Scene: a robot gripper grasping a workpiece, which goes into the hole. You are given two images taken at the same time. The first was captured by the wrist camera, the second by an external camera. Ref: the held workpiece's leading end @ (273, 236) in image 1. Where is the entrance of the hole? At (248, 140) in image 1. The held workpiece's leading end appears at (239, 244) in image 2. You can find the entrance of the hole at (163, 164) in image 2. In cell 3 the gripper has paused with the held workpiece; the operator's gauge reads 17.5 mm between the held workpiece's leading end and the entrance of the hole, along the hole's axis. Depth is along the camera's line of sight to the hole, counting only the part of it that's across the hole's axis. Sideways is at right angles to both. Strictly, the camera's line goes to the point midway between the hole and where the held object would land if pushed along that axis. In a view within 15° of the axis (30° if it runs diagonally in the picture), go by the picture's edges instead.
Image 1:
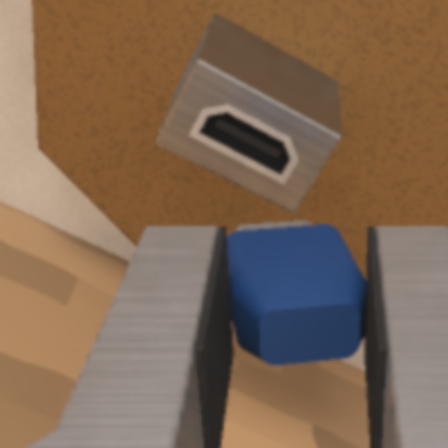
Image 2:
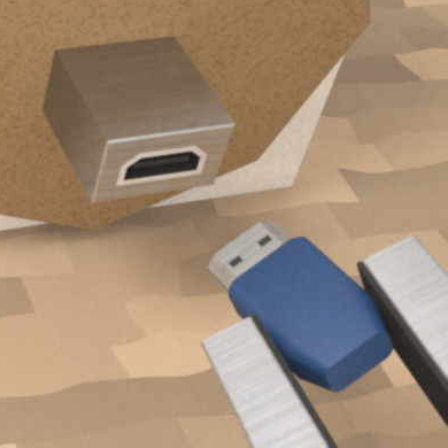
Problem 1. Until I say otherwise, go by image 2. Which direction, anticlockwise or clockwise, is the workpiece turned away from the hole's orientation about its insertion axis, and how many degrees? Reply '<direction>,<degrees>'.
anticlockwise,30

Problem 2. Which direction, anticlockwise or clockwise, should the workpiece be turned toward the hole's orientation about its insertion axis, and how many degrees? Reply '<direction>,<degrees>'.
clockwise,30

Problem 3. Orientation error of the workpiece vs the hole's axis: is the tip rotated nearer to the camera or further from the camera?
Further

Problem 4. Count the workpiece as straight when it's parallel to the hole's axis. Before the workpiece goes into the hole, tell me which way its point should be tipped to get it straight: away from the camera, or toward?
Toward

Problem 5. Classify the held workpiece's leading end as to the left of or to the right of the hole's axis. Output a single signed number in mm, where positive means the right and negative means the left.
+4.0

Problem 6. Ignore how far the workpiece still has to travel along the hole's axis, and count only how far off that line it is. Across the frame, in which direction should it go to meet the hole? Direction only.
left

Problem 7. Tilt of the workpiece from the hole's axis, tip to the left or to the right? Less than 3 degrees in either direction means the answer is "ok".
Left

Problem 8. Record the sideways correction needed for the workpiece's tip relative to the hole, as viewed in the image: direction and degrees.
Right, 11°

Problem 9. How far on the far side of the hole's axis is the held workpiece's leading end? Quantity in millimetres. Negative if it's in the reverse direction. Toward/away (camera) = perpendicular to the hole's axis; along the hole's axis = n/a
+8.1
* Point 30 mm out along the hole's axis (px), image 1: (232, 229)
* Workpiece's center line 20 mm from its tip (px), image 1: (294, 292)
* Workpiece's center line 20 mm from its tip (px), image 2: (310, 314)
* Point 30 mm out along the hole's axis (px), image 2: (238, 289)
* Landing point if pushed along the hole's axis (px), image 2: (196, 176)
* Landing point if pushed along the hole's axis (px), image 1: (278, 185)

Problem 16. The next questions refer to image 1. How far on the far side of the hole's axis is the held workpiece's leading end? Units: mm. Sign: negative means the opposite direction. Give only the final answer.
+7.0
